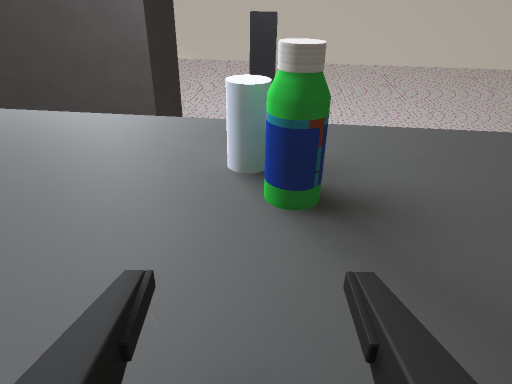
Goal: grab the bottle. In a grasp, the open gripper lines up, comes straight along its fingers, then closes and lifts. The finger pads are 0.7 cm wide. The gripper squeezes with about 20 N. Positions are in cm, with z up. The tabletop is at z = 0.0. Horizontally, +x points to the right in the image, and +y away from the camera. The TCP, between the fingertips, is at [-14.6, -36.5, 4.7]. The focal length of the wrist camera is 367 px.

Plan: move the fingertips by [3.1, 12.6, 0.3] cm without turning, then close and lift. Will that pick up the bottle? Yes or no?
No

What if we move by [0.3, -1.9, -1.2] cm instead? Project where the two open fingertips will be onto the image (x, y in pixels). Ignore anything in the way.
[154, 352] and [362, 353]

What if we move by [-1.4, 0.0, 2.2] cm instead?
[97, 220] and [305, 222]
